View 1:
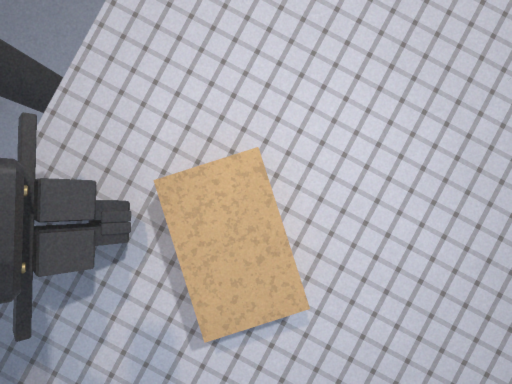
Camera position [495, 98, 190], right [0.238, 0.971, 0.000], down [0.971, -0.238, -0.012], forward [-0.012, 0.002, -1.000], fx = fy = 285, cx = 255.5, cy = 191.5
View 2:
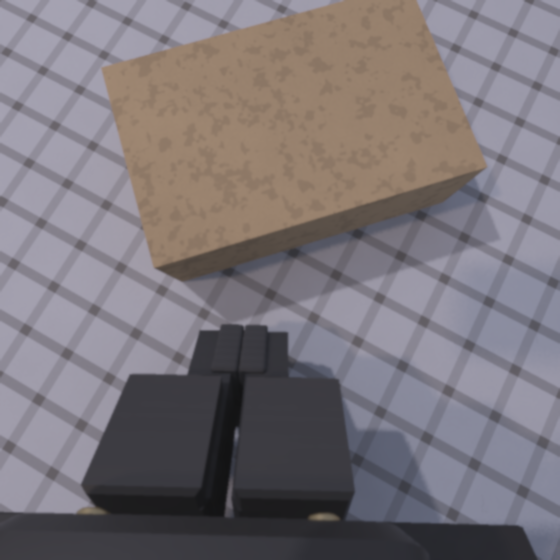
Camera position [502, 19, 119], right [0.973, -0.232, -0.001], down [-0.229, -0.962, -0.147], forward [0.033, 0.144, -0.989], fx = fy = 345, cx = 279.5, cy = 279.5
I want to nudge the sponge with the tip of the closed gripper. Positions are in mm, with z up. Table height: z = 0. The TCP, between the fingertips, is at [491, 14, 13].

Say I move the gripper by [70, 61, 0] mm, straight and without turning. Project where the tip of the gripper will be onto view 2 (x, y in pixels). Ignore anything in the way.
[412, 122]

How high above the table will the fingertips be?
13 mm

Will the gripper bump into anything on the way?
Yes
